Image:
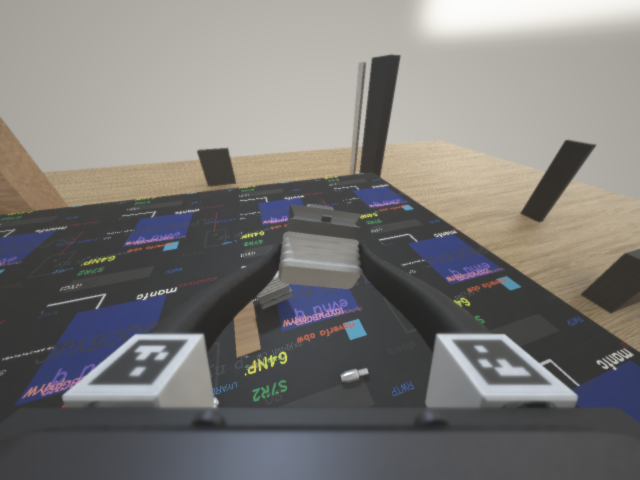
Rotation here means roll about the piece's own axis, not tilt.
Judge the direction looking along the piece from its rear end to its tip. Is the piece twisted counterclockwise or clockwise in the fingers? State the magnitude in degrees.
Clockwise, 11 deg
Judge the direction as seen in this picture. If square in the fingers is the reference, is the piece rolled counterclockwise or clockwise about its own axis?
Clockwise
